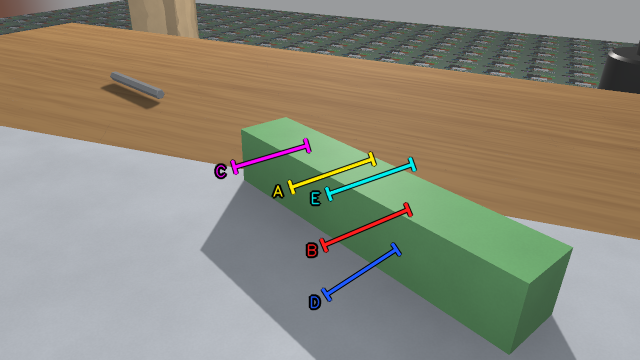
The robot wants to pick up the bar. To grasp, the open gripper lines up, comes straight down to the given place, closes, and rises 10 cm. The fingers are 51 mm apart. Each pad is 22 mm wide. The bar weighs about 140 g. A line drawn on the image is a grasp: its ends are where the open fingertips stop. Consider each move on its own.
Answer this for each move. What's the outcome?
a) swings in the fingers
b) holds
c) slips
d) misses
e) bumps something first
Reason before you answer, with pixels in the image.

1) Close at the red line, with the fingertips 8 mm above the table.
Open fingertips: (323, 245) and (408, 209)
Way in: clear.
The fingers overlap it by 23 mm from their tips.
Width at the pads: 31 mm
Once gripped, the pads press on it head-on.
Weight: about 140 g
Center of mass: (368, 205), 4 mm horizontally from the middle of where it's gripped
The pads can hold that.
Answer: b

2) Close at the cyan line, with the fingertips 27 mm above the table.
Open fingertips: (328, 193) and (412, 164)
Way in: clear.
The fingers overlap it by 4 mm from their tips.
Width at the pads: 31 mm
Once gripped, the pads press on it head-on.
Weight: about 140 g
Center of mass: (368, 205), 3 mm horizontally from the middle of where it's gripped
The pads can hold that.
Answer: b
